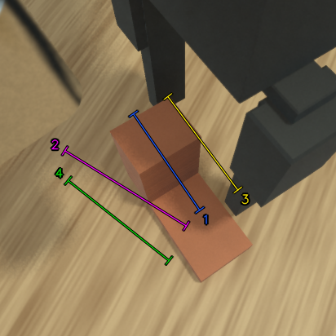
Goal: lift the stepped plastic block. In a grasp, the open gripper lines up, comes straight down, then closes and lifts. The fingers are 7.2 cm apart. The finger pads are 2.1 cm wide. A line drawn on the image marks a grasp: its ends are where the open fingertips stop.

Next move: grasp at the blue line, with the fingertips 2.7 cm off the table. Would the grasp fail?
No.
